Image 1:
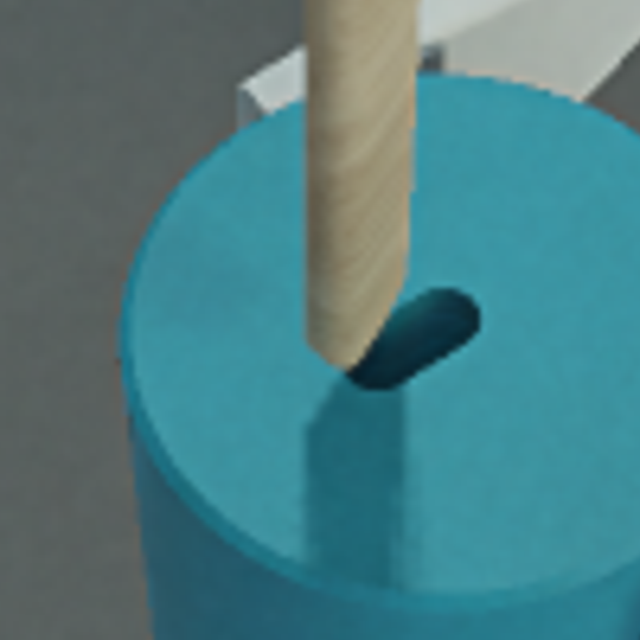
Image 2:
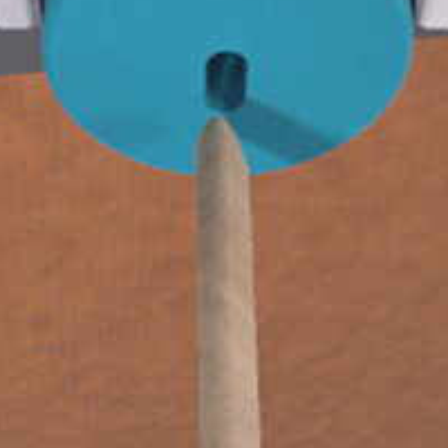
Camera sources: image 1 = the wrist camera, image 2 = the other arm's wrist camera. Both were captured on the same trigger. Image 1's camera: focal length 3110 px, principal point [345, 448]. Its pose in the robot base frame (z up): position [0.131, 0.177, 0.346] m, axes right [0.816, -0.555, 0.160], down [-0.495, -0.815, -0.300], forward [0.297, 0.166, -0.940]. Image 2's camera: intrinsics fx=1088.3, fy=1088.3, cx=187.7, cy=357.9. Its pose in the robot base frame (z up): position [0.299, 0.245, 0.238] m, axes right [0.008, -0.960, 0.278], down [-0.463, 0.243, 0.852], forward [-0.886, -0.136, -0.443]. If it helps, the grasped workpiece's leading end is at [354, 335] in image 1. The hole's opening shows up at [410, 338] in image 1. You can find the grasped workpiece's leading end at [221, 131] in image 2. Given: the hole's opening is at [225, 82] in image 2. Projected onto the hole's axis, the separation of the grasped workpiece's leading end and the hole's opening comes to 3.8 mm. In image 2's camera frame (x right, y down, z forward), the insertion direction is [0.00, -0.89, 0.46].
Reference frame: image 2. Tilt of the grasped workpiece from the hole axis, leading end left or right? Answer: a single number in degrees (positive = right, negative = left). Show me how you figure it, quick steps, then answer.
Leading end at [221, 131]
30 mm back along its center line: [227, 349]
If it were straight, that would be at [225, 350]
The difference has a component of 2.2 px right
At about 9.26 px/mm, that's 2.2 / 9.26 = 0.2 mm
Its rear end leans asin(0.2 / 30) = 0° that way
So: 0
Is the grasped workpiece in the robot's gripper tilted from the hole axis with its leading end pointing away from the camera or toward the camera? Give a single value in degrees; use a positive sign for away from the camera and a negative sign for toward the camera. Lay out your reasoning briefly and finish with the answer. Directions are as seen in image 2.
If it were straight, the grasped workpiece would be seen about 51° from end-on
It's seen about 50° from end-on
Its rear end leans 51 - 50 = 1° toward the camera, so its leading end points away from the camera
So: 1
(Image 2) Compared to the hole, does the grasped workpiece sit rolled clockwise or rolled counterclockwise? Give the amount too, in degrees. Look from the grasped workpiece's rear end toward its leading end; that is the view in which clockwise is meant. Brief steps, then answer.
Across its leading end, its midline runs from [212, 134] to [230, 128]
Matched to the hole, that would run from [211, 131] to [231, 131]
So it's rolled about 25° counterclockwise
So: Counterclockwise, 25 degrees
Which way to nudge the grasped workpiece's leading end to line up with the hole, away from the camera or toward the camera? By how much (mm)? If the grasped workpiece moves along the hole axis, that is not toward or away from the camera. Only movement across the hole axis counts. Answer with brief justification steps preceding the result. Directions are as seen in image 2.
Image 2: leading end at [221, 131], hole at [225, 82]
Image 1: leading end at [354, 335], hole at [410, 338]
Let g be the gap along the axis, d the offset away from image 2's camera, and s the offset to the right in image 2
s ≈ -0.6 mm
In image 2 it looks 5.7 mm out along the axis: 0.75 g + 0.67 d = 5.7
In image 1 it looks 0.1 mm out along the axis: 0.55 g - 0.54 d - 0.64 s = 0.1
Solving: g = 3.7 mm, d = 4.3 mm
So: Toward, 4.3 mm
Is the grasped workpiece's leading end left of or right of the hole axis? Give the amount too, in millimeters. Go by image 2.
Left, 0.6 mm
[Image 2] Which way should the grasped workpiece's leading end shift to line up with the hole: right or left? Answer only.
Right
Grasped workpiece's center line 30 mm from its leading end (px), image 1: [362, 48]
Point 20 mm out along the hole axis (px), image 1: [416, 161]
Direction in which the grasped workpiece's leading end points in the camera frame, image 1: [-0.01, 0.52, 0.86]
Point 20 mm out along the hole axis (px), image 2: [228, 221]
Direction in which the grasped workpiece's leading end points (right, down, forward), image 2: [-0.01, -0.88, 0.47]
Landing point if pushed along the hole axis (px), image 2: [221, 106]
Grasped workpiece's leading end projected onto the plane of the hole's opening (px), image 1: [354, 366]
